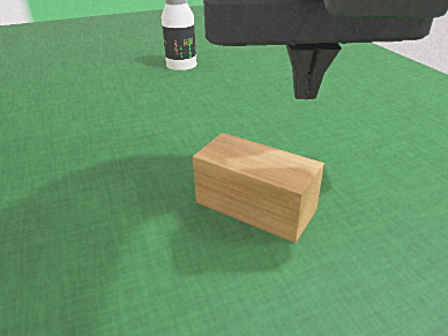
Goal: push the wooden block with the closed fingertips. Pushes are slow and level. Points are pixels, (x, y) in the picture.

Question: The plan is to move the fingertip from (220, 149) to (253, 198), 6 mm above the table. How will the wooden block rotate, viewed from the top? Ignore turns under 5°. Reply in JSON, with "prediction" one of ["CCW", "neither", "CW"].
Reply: {"prediction": "CCW"}
